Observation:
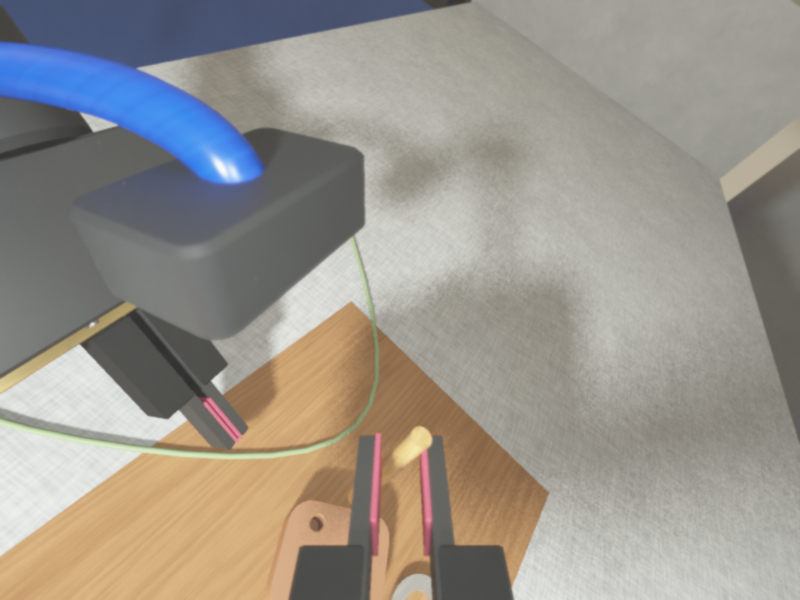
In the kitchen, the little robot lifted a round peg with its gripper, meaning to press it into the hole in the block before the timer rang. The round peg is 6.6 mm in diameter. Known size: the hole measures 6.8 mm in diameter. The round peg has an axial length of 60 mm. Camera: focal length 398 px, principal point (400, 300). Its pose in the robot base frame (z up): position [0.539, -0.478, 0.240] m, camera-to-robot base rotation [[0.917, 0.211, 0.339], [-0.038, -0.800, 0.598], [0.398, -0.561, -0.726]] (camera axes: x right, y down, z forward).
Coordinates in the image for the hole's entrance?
(317, 522)
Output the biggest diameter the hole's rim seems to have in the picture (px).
15 px
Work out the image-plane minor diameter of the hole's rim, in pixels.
13 px
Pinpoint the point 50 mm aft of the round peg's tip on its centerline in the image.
(407, 450)
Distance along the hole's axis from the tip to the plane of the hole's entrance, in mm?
59 mm
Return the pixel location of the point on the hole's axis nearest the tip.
(354, 499)
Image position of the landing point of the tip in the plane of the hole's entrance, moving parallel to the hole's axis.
(318, 520)
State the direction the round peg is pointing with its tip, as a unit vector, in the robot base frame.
[0.00, -0.08, -1.00]
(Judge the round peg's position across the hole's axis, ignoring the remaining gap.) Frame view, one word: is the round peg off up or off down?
up
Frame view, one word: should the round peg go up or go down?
down
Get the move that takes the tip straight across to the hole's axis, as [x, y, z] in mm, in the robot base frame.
[-0.6, -0.8, 0.0]
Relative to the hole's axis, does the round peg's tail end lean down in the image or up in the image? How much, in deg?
Up, 5°
